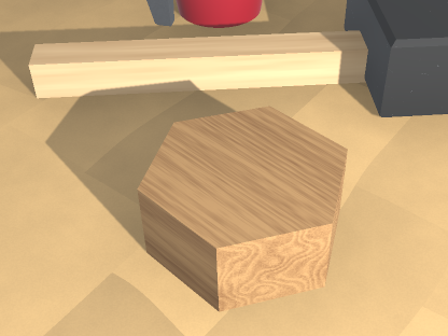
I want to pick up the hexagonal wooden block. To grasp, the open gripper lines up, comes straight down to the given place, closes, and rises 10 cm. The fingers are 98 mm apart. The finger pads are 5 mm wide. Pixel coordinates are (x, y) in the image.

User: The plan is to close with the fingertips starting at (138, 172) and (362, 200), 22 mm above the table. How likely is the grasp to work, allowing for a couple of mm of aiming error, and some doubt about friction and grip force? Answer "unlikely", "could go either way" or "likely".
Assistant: likely
